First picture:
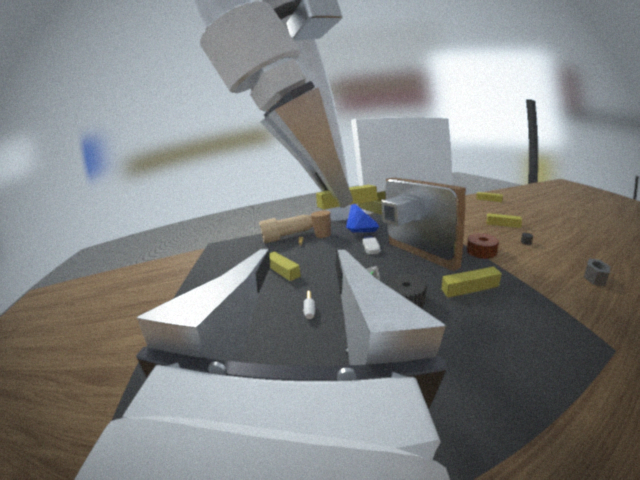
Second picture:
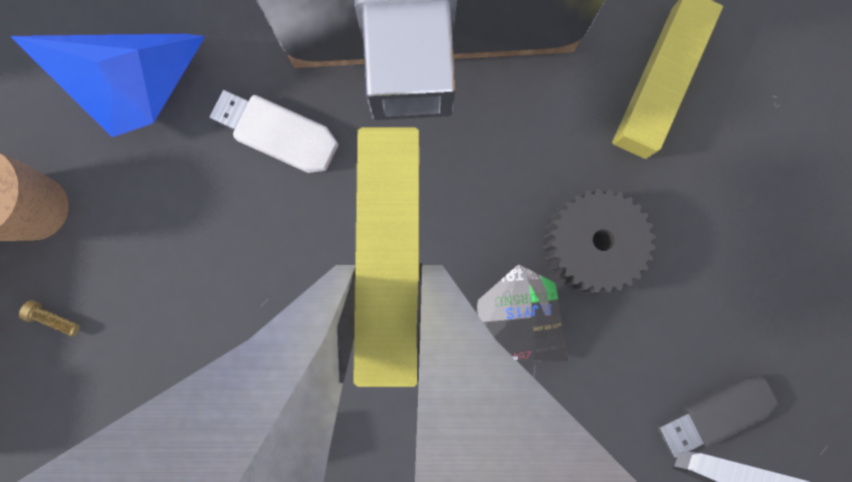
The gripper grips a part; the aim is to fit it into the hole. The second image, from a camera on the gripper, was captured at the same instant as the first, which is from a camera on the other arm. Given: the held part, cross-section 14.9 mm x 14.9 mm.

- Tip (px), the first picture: (373, 192)
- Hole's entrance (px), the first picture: (389, 213)
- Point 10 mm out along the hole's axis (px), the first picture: (382, 215)
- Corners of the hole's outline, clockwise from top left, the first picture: (383, 204), (394, 207), (394, 222), (384, 219)
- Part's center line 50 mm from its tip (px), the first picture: (331, 199)
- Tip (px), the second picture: (389, 135)
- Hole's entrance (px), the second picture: (411, 106)
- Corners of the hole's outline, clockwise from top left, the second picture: (381, 99), (441, 95), (439, 113), (385, 116)
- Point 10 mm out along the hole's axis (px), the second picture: (413, 139)
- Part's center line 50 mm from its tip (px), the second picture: (388, 332)
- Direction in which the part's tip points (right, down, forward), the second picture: [0.00, -0.99, 0.16]
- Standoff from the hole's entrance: 15.5 mm
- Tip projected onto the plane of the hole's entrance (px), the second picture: (386, 77)
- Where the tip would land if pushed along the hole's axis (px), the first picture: (384, 189)
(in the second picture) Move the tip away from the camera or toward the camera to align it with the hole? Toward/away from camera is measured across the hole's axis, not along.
Away
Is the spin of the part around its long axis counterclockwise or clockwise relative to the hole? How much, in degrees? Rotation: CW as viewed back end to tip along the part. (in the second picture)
0 degrees
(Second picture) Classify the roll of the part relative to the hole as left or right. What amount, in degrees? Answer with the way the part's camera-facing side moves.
0 degrees
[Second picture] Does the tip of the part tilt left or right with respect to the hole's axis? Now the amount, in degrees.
Right, 3 degrees
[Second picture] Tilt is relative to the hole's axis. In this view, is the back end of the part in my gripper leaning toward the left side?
Yes
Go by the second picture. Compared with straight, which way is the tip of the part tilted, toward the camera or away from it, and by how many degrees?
Away from the camera, 3°
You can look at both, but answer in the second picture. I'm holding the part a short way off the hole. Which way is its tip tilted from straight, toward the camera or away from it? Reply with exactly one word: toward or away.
away
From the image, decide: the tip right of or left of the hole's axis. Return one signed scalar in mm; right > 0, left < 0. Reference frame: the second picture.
-6.5
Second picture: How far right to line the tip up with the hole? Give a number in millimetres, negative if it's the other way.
6.5
